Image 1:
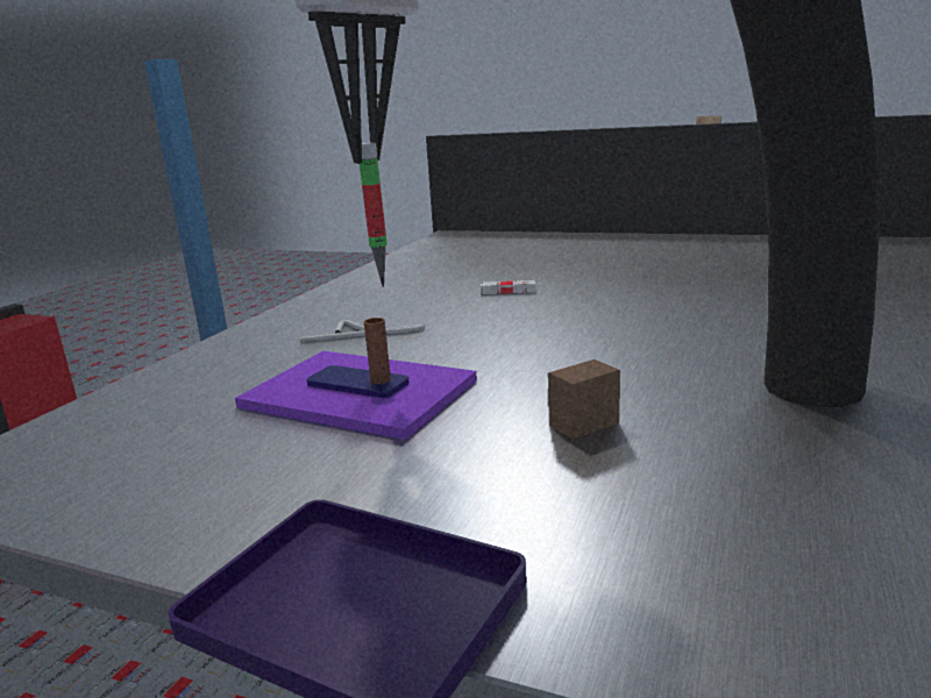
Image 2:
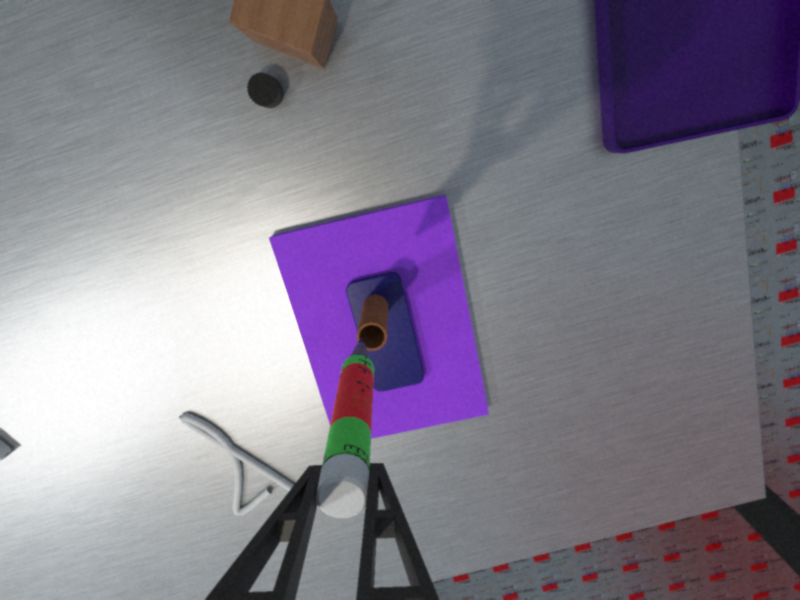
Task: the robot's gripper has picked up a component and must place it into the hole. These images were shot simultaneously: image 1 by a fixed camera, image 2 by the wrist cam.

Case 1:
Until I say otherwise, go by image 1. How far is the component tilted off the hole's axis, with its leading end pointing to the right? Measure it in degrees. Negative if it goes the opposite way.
1

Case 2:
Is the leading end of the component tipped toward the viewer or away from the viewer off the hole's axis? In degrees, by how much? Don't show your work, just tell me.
Away, 1 deg

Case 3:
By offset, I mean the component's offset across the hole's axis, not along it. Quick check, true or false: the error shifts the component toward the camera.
True

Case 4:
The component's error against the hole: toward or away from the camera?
Toward

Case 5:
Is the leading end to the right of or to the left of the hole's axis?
Right

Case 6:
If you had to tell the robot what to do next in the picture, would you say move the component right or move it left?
I'd say move it left.
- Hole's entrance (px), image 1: [374, 320]
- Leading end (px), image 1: [383, 286]
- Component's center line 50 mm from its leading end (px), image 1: [376, 227]
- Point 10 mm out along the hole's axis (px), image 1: [372, 309]
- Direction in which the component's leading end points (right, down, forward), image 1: [0.08, 0.93, 0.37]
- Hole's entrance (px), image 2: [371, 336]
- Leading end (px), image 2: [361, 338]
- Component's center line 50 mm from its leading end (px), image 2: [356, 385]
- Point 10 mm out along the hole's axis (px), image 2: [370, 343]
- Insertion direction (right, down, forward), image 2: [-0.02, -0.31, 0.95]
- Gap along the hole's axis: 30.7 mm
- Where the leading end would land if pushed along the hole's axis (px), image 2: [365, 318]
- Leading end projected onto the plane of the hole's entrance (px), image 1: [386, 321]

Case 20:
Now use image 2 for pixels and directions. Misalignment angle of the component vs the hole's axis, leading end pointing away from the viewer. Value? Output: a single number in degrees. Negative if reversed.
0
